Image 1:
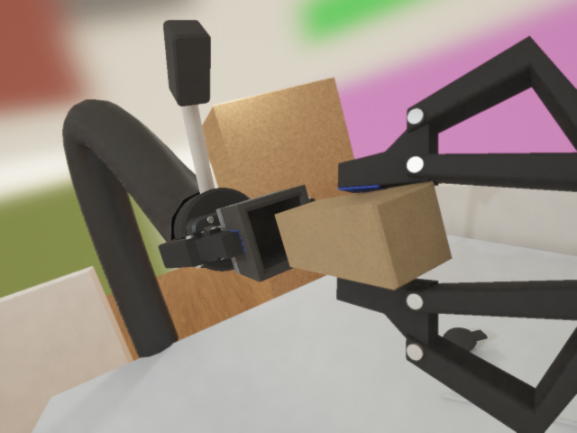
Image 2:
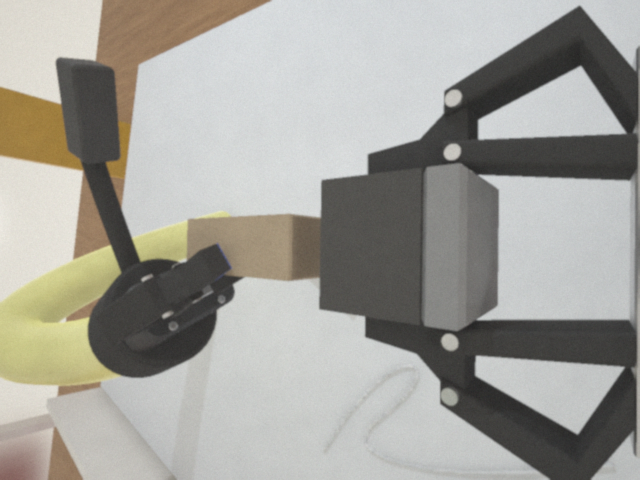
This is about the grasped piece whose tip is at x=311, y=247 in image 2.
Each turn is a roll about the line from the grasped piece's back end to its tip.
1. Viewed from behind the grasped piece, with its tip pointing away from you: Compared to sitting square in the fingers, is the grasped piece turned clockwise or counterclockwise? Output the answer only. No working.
counterclockwise

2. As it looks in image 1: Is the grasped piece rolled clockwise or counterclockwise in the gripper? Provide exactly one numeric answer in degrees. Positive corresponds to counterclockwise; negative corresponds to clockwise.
19

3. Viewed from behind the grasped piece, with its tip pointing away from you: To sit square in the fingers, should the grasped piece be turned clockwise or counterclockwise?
clockwise

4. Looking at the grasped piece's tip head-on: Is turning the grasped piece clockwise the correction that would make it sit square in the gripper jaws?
no
